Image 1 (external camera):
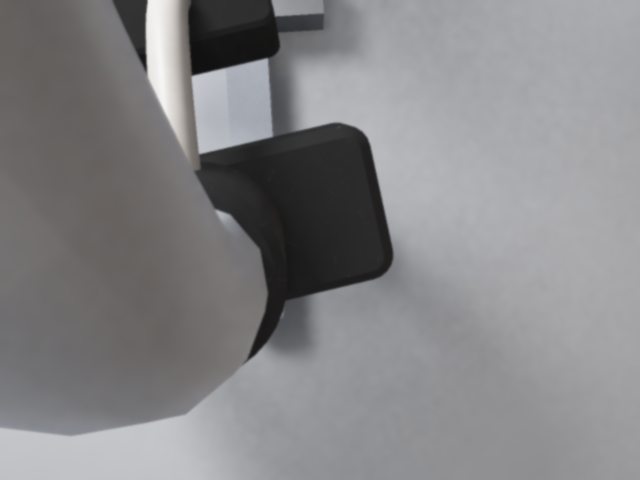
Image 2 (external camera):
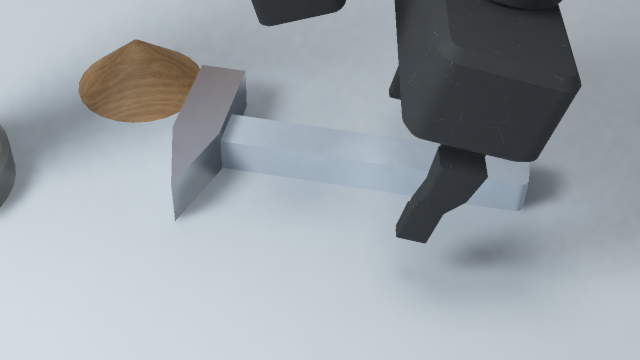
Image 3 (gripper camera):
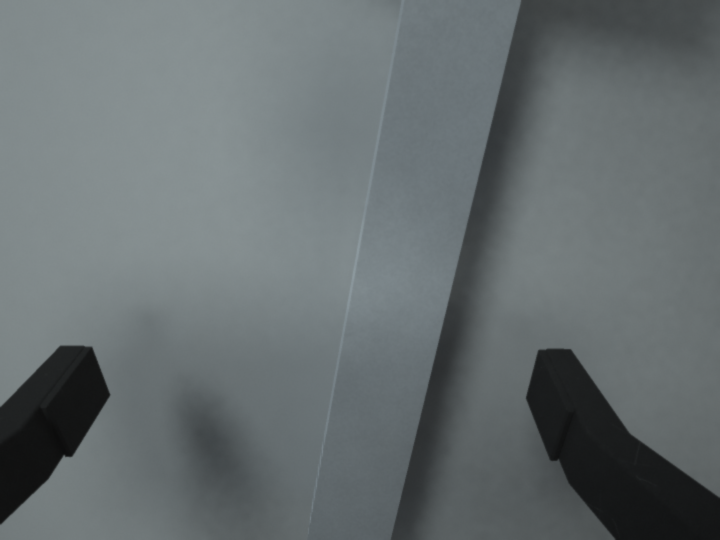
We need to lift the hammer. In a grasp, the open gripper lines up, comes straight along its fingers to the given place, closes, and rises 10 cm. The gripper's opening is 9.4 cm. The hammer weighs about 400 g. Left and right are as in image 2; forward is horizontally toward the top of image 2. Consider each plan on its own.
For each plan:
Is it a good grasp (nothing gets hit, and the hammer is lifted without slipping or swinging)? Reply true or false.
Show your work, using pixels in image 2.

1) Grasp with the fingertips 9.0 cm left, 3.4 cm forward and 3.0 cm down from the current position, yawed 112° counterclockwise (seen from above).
Open fingertips: (144, 176) and (312, 137)
Their height above the table: -0.1 cm
Way in: a finger hits the table at (136, 165).
Answer: false

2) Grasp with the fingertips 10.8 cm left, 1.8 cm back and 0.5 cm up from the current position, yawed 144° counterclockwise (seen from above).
Open fingertips: (110, 229) and (247, 124)
Their height above the table: 3.3 cm
Way in: clear.
Between the pads: nothing. They close 1.4 cm short of it.
Answer: false
